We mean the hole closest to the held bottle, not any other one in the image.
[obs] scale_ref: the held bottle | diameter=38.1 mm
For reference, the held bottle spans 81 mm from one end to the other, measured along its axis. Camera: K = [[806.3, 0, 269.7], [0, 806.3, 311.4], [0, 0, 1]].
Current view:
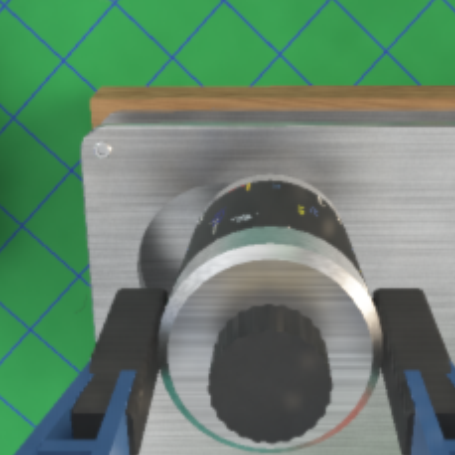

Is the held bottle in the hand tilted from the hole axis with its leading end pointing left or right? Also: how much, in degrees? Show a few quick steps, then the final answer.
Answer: Leading end at (270, 249)
50 mm back along its center line: (270, 319)
If it were straight, that would be at (282, 323)
The difference has a component of 12.3 px left
At about 5.31 px/mm, that's 12.3 / 5.31 = 2.3 mm
Its rear end leans asin(2.3 / 50) = 3° that way, so its leading end points right
Answer: right, 3°
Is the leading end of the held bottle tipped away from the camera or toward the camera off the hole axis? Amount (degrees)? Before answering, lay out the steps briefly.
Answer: If it were straight, the held bottle would be seen about 16° from end-on
It's seen about 15° from end-on
Its rear end leans 16 - 15 = 1° toward the camera, so its leading end points away from the camera
Answer: away, 1°
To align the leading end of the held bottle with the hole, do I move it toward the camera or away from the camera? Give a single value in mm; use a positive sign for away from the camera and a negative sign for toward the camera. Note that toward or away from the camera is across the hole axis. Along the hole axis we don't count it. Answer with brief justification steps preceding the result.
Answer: Leading end at (270, 249), hole at (224, 269)
Gap along the axis ≈ 3.7 mm
Pushed straight in, it lands at (269, 245)
Its miss has a component of 20.2 px toward the camera
Scale that way ≈ 3.82 px/mm
Offset = 20.2 / 3.82 = 5.3 mm
Answer: 5.3
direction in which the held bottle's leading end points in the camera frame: [0.00, -0.33, 0.94]
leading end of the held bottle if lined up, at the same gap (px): (224, 273)
